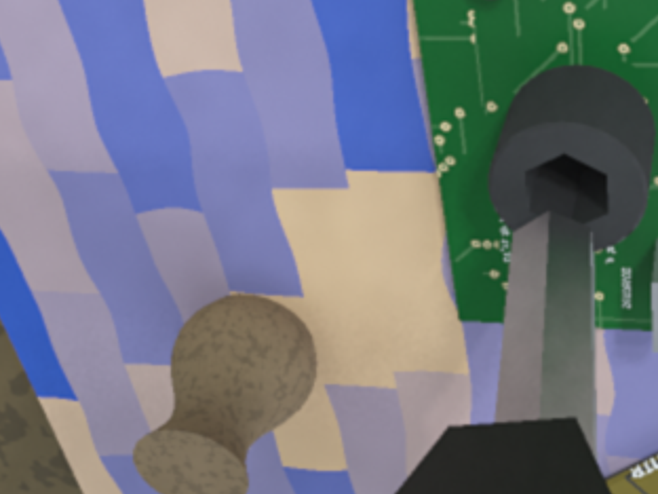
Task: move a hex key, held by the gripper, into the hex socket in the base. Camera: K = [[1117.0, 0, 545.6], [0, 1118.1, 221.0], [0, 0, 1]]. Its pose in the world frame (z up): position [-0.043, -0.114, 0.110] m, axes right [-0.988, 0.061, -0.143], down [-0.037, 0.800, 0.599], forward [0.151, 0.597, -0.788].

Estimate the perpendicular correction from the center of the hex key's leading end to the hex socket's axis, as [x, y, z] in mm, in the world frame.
[-1.1, -4.4, 0.0]

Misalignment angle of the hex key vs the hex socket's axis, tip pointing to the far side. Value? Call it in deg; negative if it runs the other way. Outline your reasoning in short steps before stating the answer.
If it were straight, the hex key would be seen about 39° from end-on
It's seen about 33° from end-on
Its back end leans 39 - 33 = 6° to the near side, so its tip points to the far side
Answer: +6

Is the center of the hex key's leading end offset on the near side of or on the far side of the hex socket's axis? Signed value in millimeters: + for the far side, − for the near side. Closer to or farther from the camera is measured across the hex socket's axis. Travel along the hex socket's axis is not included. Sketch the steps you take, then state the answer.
Tip at (554, 245), hex socket at (566, 192)
Gap along the axis ≈ 3.6 mm
Pushed straight in, it lands at (558, 225)
Its miss has a component of 33.8 px to the far side
Scale that way ≈ 7.42 px/mm
Offset = 33.8 / 7.42 = 4.6 mm
Answer: +4.6

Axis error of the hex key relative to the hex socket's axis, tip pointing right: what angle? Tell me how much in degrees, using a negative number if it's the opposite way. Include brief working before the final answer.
Tip at (554, 245)
20 mm back along its center line: (549, 364)
If it were straight, that would be at (524, 379)
The difference has a component of 21.2 px right
At about 10.92 px/mm, that's 21.2 / 10.92 = 1.9 mm
Its back end leans asin(1.9 / 20) = 5° that way, so its tip points left
Answer: -5

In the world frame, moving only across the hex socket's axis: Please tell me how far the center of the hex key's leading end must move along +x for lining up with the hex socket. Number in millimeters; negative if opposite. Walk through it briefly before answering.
Move right ≈ 0.1 mm, along [-0.97, 0.23, 0.00]
Move to the far side ≈ -4.6 mm, along [0.23, 0.97, 0.00]
x: 0.1 × -0.97 + -4.6 × 0.23 = -1.2 mm
Answer: -1.2

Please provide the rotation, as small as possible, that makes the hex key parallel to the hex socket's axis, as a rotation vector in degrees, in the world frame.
[-5, 7, 0]
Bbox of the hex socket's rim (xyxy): [524, 155, 608, 228]
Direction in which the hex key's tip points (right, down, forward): [0.03, -0.52, 0.85]
